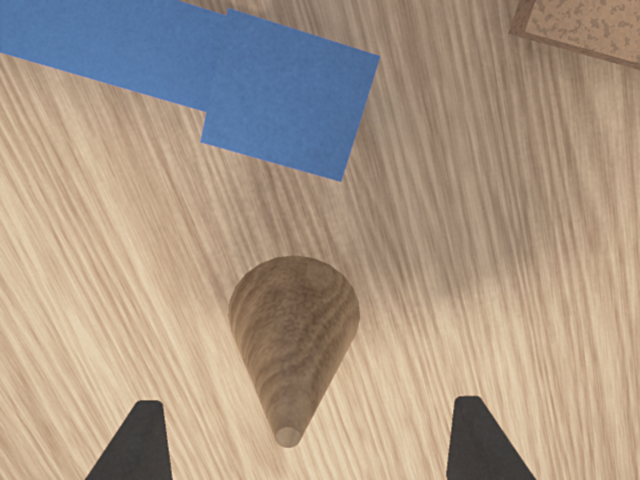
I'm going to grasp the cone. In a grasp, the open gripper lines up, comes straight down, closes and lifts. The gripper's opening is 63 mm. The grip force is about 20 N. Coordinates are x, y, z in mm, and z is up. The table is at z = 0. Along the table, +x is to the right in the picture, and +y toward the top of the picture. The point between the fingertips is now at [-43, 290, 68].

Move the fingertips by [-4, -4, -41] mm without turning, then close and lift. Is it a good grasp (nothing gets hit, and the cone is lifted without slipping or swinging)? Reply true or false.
true

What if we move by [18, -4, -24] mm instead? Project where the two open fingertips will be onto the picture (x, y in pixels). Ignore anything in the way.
[261, 390] and [491, 387]

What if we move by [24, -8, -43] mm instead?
[286, 363] and [488, 361]

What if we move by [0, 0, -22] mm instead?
[190, 383] and [427, 380]

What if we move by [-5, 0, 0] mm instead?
[144, 443] and [426, 439]

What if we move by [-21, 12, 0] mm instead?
[60, 399] and [356, 395]

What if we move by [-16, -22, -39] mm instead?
[155, 408] and [357, 406]
